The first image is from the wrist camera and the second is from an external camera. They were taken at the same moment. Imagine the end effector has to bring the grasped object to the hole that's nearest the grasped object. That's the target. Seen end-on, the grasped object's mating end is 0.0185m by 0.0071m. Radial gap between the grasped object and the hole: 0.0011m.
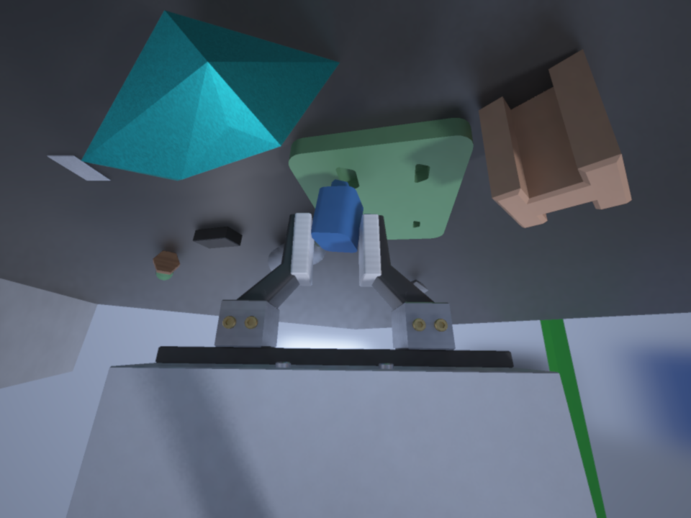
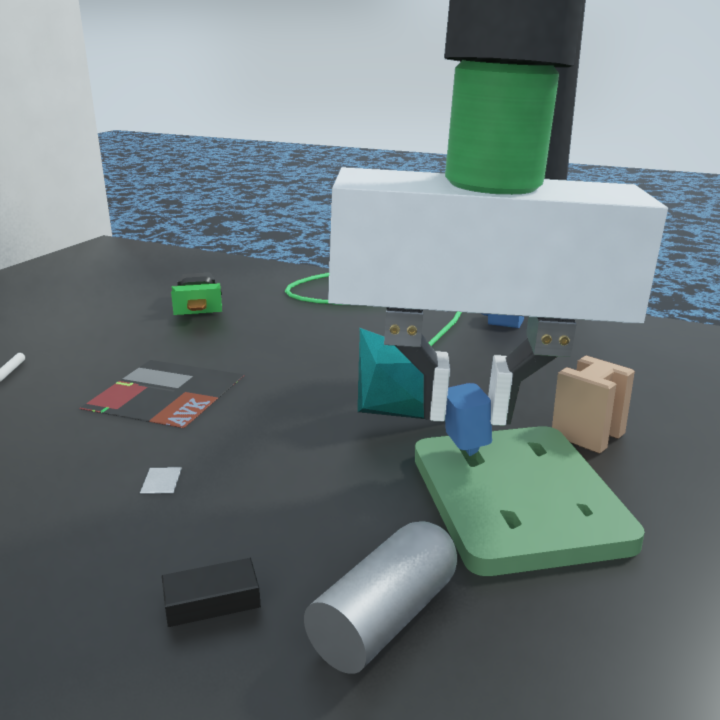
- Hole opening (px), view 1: [348, 179]
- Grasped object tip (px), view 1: [344, 188]
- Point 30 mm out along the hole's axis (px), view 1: [345, 233]
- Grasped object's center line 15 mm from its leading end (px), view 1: [339, 214]
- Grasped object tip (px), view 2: [469, 447]
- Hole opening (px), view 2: [472, 455]
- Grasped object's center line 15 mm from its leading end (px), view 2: [468, 421]
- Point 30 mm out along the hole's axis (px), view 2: [475, 404]
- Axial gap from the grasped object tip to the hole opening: 5.1 mm
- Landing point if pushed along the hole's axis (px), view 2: [468, 455]
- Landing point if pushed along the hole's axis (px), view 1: [345, 179]
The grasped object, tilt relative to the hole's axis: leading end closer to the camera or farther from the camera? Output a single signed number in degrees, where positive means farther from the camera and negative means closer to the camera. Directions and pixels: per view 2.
2
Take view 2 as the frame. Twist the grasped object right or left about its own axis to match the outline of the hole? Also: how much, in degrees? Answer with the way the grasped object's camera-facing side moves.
4° left
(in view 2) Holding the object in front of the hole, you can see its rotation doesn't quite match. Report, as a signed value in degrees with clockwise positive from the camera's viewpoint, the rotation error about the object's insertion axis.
-4 degrees
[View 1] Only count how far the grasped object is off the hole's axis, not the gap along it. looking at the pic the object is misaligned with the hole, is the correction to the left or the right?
to the right
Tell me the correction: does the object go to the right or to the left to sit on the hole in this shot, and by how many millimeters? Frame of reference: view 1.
To the right, 1.9 millimeters
